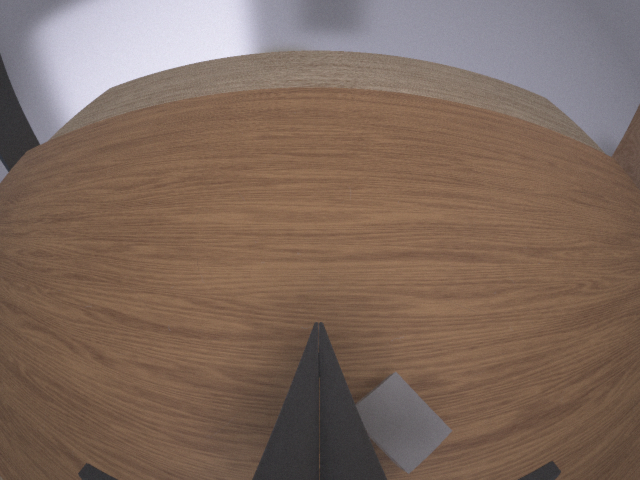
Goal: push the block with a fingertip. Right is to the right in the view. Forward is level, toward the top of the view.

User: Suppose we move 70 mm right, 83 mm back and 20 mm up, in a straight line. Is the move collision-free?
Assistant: No
